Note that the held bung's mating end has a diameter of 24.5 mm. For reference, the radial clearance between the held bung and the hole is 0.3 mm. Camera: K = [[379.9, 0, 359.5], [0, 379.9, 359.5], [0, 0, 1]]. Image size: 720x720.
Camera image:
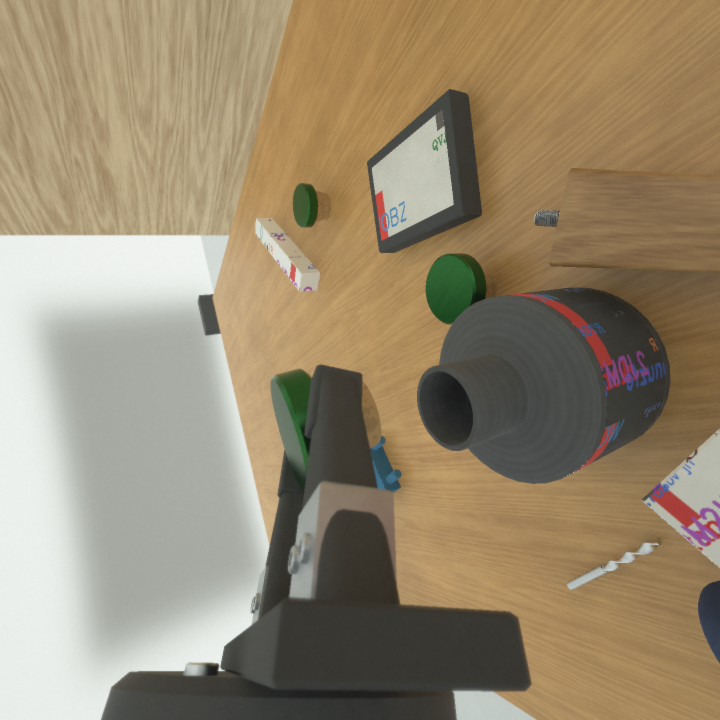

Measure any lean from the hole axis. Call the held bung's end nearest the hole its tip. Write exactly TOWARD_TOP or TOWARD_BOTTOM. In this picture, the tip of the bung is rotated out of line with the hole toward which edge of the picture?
TOWARD_TOP

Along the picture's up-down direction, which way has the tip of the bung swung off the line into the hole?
Upward

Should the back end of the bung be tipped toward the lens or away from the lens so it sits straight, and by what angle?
Toward the lens, 9°

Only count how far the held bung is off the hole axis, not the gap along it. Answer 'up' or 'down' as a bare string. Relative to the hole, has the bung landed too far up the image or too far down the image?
up

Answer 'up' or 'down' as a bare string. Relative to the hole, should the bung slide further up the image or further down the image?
down

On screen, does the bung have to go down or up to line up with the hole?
Down
